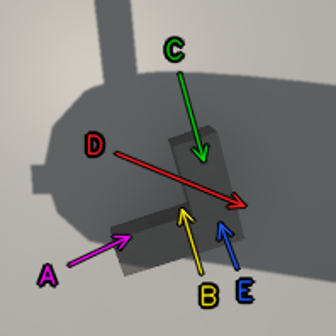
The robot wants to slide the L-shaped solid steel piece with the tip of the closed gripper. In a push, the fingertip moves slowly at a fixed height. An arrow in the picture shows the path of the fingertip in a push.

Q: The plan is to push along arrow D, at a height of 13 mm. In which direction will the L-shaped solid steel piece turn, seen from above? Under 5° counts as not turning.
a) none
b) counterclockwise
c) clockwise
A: c
